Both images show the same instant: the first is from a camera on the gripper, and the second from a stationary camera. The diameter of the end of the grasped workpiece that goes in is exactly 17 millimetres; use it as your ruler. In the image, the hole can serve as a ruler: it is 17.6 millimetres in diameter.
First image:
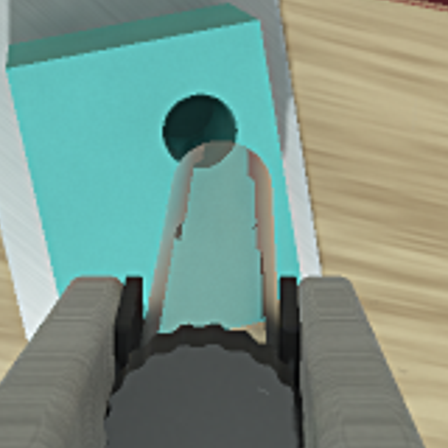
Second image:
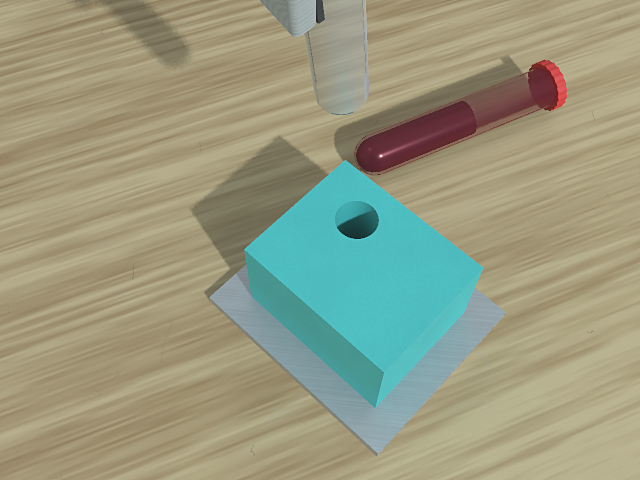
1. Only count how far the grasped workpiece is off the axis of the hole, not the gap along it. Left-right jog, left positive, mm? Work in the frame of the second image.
-8.8 mm
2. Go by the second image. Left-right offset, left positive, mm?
8.8 mm
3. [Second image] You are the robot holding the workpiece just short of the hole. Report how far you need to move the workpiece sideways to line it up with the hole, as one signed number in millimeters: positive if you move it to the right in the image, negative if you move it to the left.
+8.8 mm
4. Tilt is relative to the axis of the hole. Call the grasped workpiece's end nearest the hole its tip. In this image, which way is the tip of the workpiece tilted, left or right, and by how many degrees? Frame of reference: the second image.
Right, 4 degrees
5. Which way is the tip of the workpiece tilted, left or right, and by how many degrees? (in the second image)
Right, 4 degrees
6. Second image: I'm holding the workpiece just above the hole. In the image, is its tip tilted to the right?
Yes
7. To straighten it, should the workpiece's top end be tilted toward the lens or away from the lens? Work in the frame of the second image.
Away from the lens, 10 degrees.
